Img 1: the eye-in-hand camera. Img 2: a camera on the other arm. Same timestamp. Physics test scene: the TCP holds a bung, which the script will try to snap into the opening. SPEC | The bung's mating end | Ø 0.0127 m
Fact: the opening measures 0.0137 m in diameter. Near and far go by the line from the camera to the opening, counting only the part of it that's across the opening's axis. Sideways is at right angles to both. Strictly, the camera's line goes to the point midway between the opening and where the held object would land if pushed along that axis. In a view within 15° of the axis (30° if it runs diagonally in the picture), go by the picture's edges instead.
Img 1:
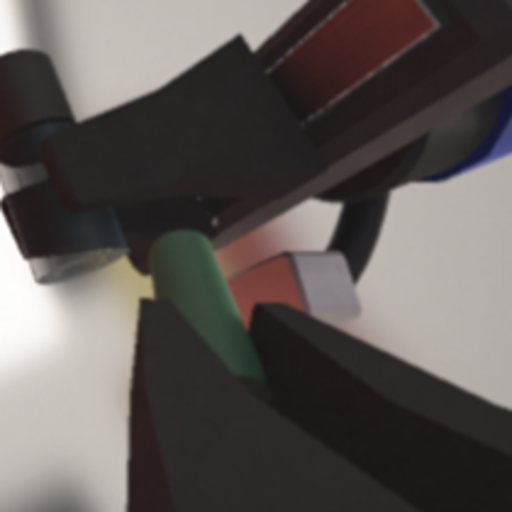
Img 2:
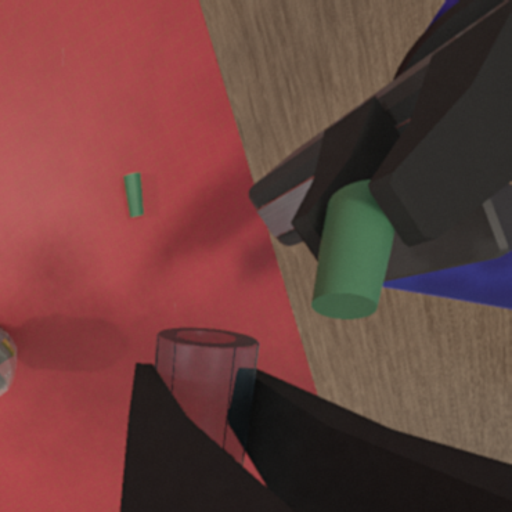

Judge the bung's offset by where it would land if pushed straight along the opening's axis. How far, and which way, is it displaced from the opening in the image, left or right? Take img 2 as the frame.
26 mm right
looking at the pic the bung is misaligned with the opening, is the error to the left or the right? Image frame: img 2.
to the right
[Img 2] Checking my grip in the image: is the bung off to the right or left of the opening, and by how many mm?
Right, 26 mm
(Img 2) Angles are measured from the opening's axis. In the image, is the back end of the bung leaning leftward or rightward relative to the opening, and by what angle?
Rightward, 5°
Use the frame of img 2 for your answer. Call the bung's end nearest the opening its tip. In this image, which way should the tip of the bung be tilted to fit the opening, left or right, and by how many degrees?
Right, 5 degrees
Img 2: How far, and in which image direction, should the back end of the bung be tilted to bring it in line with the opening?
5° to the left
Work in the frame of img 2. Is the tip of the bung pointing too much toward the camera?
Yes
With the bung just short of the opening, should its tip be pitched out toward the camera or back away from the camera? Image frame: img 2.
Back away from the camera
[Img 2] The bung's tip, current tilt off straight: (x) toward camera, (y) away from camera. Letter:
x
